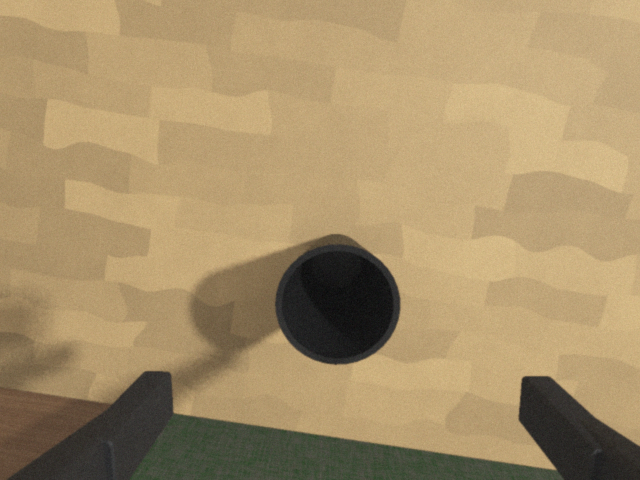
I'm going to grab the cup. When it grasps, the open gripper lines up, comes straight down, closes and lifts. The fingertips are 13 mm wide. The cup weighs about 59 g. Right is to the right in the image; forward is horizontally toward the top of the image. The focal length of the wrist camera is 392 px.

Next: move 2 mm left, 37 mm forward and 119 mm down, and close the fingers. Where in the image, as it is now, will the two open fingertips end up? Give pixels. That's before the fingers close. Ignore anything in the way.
(244, 231) and (427, 231)

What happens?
It slips out as the fingers close.
